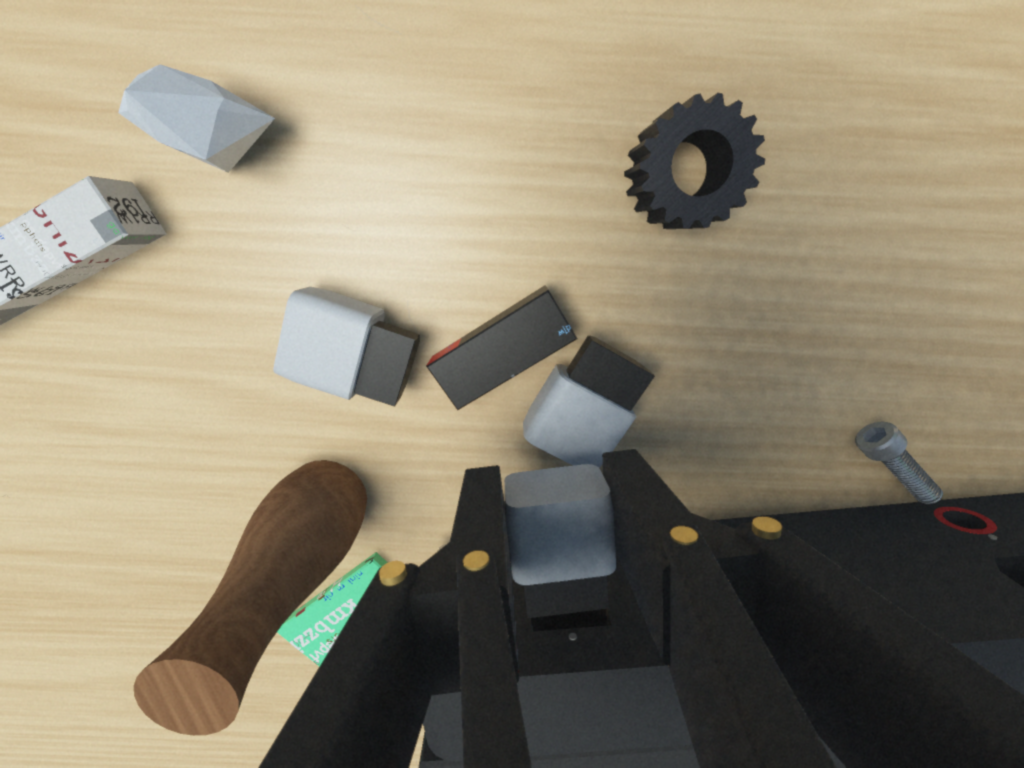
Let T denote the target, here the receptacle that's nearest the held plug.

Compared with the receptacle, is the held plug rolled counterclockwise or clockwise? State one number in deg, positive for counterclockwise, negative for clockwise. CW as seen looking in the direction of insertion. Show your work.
Across its tip, its midline runs from (525,601) to (603,591)
Matched to the receptacle, that would run from (525,599) to (603,593)
So it's rolled about 3° counterclockwise
Answer: 3

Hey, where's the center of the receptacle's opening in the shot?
(568,610)

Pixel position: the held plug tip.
(564,596)

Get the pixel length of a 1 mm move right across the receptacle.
3.4

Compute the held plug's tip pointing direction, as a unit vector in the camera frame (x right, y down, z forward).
[0.11, 0.95, 0.30]

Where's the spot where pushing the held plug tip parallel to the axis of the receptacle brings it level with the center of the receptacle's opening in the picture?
(566,617)

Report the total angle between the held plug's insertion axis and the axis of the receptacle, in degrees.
0°
